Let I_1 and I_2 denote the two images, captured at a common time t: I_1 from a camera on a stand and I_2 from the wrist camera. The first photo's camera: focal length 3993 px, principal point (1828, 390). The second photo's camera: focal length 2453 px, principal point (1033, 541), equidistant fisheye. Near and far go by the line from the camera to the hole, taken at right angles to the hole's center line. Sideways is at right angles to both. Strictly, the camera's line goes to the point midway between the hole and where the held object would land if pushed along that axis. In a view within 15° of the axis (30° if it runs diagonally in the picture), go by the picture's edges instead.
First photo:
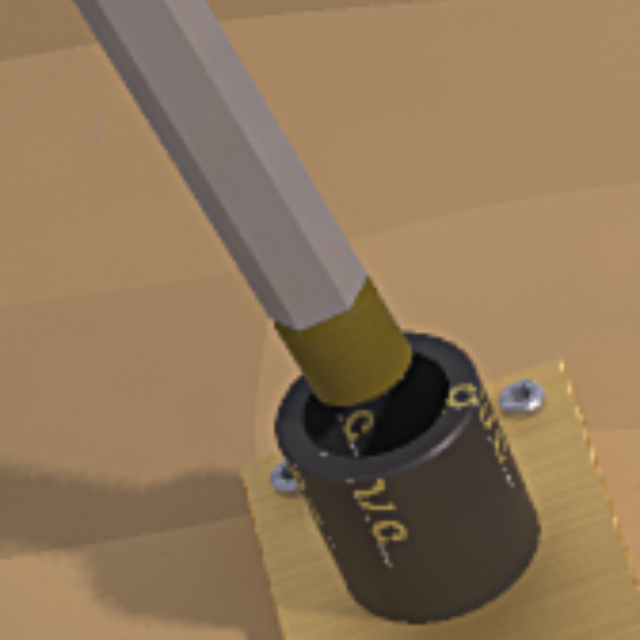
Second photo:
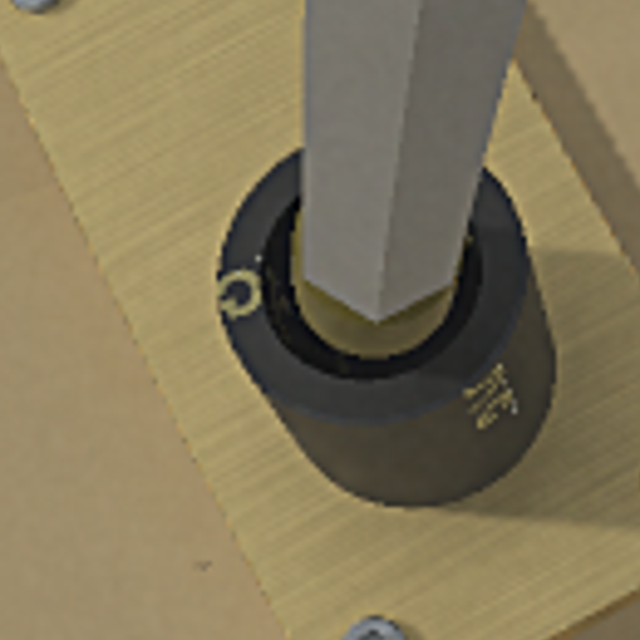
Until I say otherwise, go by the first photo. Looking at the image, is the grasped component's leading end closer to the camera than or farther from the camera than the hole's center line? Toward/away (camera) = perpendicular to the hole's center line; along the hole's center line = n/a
Farther
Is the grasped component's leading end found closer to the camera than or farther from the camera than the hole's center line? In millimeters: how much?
1.6 mm farther
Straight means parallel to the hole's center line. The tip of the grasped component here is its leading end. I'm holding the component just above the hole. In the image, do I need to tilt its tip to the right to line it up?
No
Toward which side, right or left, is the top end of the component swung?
left
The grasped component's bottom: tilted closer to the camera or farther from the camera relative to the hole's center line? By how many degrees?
10 deg closer
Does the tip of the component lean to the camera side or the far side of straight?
It leans to the camera side, by 10°.
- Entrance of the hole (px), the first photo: (376, 403)
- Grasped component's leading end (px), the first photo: (367, 377)
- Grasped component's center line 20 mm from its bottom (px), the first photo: (281, 234)
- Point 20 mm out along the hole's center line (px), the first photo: (316, 272)
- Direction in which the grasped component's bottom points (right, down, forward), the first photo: [0.21, 0.73, 0.64]
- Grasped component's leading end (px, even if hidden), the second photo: (374, 280)
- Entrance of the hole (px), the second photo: (370, 270)
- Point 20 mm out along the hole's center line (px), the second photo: (320, 162)
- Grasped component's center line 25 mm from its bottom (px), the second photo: (386, 179)
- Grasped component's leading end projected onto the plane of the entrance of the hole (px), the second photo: (379, 291)
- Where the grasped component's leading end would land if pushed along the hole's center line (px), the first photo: (374, 392)
